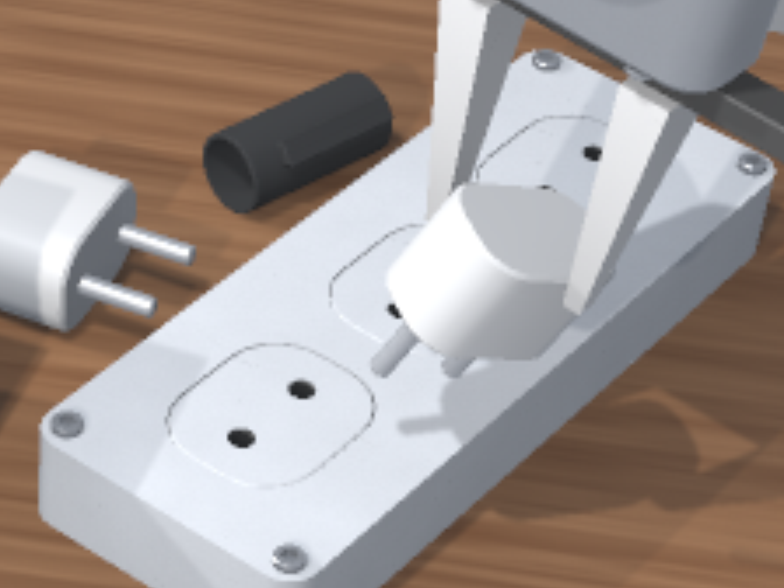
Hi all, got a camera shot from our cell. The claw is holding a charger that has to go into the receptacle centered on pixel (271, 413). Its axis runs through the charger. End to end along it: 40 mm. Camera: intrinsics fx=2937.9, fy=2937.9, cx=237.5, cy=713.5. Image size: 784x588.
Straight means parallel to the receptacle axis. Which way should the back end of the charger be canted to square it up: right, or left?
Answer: It should be canted left.

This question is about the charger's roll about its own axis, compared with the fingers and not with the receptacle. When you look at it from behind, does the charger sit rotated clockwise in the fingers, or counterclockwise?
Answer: clockwise

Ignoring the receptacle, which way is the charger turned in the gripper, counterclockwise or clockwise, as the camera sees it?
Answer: It's turned clockwise in the gripper.

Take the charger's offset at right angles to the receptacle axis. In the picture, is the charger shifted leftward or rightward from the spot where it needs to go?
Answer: It's shifted rightward.

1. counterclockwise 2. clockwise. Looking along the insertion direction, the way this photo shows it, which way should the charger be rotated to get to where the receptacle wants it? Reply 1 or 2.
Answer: 1
